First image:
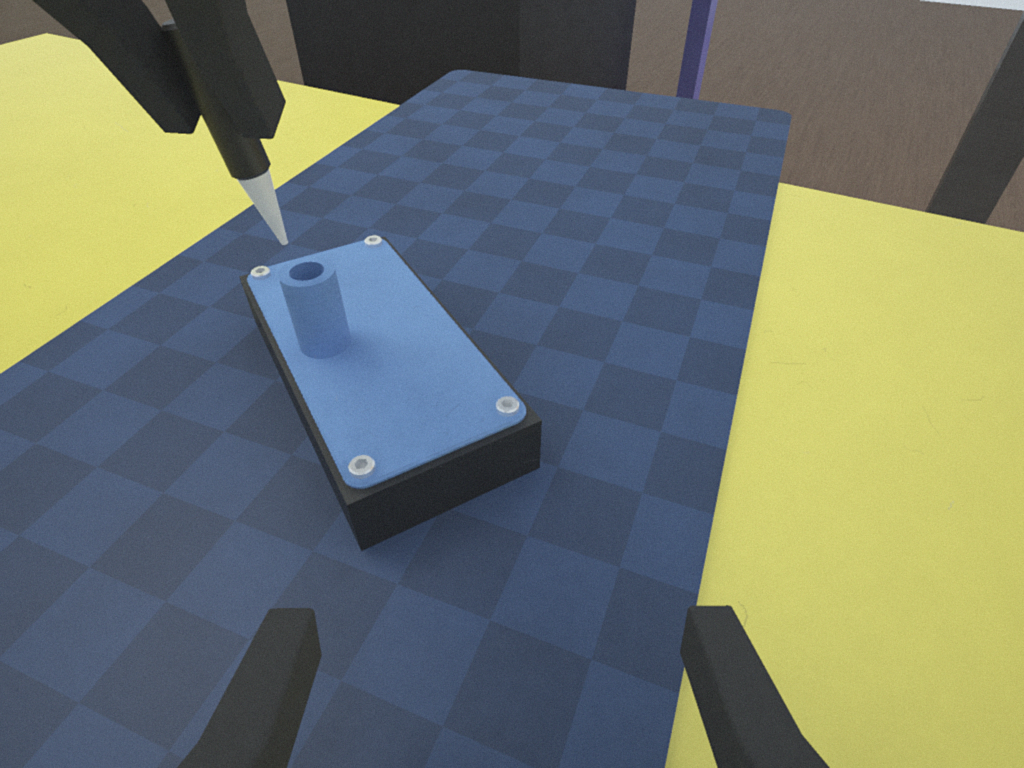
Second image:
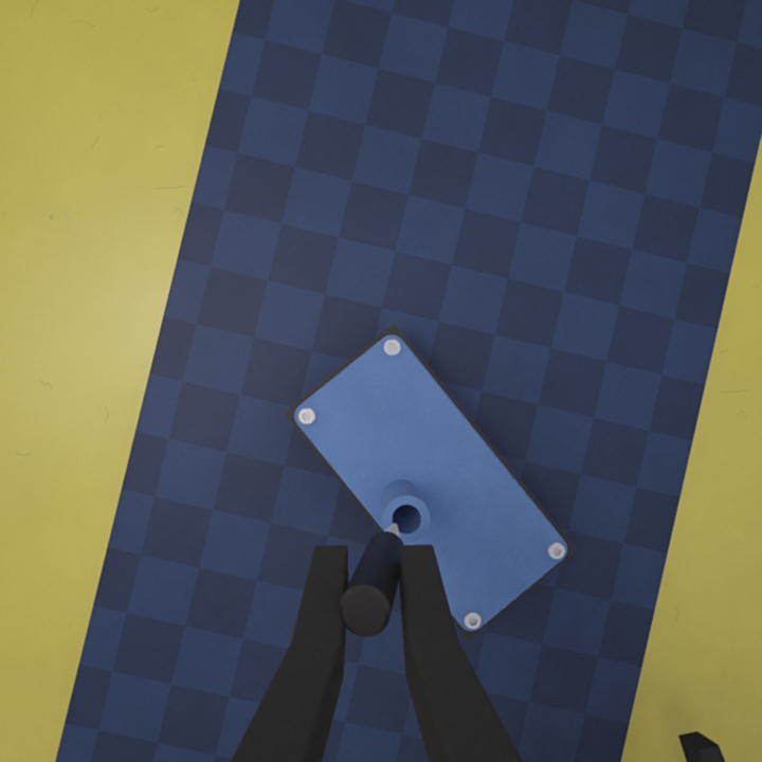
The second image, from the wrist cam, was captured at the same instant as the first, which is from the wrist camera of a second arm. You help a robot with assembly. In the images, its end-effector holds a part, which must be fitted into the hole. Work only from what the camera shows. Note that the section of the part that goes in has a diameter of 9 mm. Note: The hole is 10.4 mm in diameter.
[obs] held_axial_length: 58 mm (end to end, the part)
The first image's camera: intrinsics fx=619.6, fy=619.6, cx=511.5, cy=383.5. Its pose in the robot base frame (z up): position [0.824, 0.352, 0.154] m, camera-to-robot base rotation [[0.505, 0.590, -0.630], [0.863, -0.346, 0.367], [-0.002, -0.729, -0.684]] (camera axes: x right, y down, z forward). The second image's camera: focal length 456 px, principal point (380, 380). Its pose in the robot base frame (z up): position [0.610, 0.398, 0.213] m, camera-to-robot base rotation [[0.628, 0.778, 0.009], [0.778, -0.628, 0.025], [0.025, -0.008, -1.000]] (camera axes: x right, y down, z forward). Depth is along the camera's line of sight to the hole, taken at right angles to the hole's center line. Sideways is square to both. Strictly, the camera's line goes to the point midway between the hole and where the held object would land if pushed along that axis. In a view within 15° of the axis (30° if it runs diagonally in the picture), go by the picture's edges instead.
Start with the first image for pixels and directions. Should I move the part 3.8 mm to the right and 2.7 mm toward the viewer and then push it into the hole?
Not yet. Tilt the part's back end 8° to the right and 5° toward the viewer, pivoting on its tip. Then make that move, and push it straight in.
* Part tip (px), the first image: (284, 243)
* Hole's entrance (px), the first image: (306, 271)
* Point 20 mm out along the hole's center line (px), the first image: (290, 209)
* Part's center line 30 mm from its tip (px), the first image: (238, 141)
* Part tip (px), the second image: (394, 526)
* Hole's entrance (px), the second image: (406, 519)
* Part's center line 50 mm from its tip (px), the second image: (370, 594)
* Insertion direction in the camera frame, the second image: [-0.03, 0.01, 1.00]
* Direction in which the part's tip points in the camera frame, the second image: [0.14, 0.01, 0.99]
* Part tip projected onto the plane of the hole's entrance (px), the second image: (393, 518)
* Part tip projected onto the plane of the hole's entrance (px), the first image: (292, 269)
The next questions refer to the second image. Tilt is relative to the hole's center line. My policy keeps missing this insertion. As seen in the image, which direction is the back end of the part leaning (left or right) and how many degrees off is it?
Left, 9 degrees
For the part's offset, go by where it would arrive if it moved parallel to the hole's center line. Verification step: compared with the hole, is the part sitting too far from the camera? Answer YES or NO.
NO
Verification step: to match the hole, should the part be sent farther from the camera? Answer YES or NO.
YES
